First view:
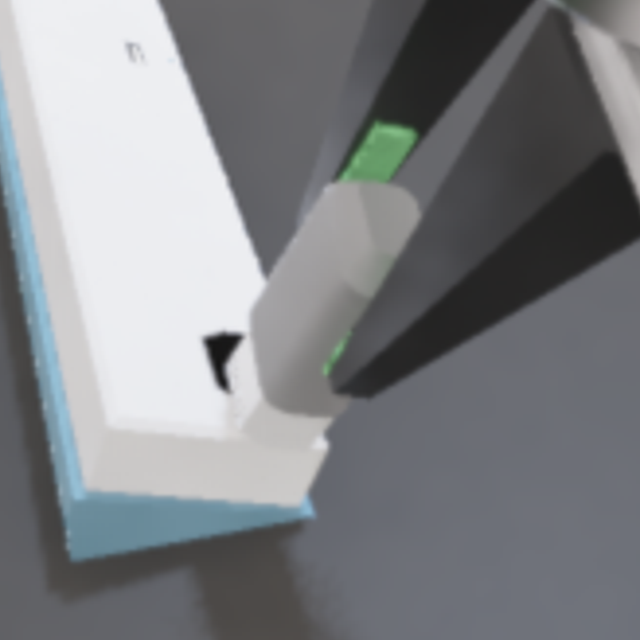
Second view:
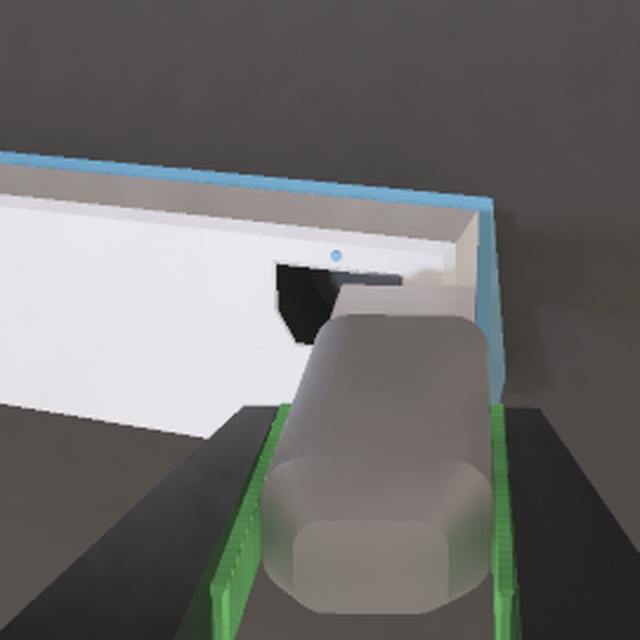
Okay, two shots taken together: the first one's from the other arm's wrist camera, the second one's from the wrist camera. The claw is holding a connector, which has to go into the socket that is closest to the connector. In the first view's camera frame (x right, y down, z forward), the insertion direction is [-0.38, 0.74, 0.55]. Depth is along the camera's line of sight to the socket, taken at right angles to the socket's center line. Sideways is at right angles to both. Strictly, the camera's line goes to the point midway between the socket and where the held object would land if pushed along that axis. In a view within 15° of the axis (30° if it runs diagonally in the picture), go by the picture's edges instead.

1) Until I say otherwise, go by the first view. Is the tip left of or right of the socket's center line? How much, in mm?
Right, 7 mm

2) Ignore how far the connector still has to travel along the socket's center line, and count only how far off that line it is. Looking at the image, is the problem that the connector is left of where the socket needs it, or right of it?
It's right of it.

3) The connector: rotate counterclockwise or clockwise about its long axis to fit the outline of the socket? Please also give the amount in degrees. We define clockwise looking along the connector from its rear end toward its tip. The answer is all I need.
0°

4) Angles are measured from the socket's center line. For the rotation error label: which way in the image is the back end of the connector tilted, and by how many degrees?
Right, 7°

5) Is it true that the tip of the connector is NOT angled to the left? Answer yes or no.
no

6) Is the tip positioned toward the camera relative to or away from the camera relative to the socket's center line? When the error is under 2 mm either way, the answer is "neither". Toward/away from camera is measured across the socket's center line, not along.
Toward

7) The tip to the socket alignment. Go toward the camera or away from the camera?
Away

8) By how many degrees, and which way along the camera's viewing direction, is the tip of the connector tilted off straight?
12° away from the camera

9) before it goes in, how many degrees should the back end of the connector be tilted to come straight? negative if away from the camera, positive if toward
-12°
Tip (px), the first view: (265,402)
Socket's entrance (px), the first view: (242,366)
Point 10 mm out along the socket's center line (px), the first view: (258,329)
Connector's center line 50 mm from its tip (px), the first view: (379,241)
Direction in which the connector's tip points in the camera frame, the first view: [-0.45, 0.56, 0.70]
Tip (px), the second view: (408,324)
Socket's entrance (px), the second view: (337,309)
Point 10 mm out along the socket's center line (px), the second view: (314,337)
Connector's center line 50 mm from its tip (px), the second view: (376,530)
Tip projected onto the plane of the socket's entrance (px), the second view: (413,316)
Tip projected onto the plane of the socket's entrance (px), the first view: (260,412)

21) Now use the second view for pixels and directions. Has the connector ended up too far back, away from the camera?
No

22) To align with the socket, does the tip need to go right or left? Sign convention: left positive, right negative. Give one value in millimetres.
11

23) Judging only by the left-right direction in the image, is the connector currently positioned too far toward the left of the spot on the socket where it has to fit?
No

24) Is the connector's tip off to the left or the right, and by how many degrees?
The left, 11°
